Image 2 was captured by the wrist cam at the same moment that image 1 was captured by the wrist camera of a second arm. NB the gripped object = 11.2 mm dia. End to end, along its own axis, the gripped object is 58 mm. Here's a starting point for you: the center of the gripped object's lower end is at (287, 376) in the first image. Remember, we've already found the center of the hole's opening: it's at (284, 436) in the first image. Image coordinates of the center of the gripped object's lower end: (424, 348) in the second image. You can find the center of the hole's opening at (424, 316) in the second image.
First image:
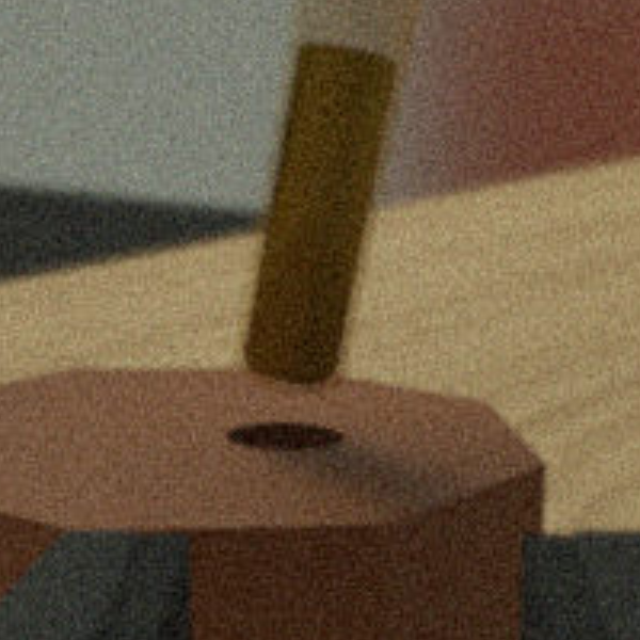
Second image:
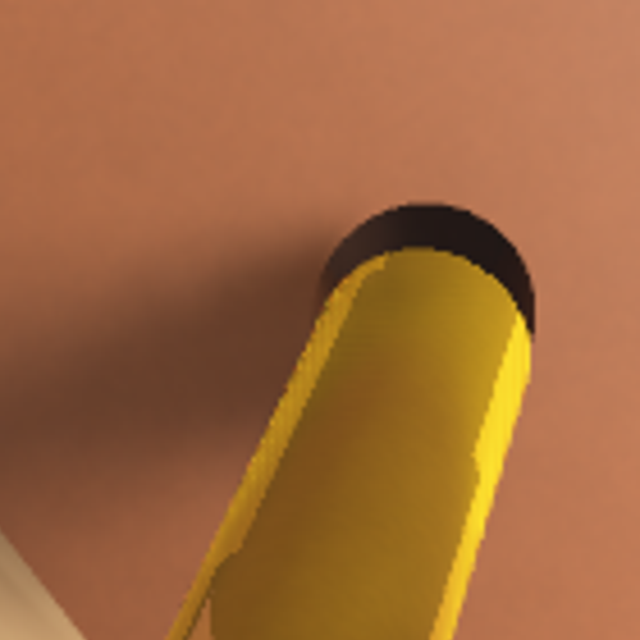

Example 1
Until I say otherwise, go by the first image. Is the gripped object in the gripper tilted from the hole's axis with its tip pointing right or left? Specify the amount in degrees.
9° left
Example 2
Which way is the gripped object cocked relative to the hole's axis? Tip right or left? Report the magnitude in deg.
9° left
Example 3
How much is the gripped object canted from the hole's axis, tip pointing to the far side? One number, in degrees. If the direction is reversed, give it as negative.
+7
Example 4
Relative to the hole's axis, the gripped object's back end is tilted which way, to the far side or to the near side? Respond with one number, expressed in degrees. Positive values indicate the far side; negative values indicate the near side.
-7
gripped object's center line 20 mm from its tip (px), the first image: (323, 184)
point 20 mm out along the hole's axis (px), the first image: (287, 239)
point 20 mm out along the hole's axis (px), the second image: (435, 415)
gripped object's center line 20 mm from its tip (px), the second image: (364, 505)
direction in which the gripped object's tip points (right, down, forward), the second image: [0.19, -0.55, 0.81]
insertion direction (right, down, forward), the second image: [0.03, -0.45, 0.89]
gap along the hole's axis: 6.2 mm
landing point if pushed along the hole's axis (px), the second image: (421, 319)
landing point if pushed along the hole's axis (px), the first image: (286, 436)
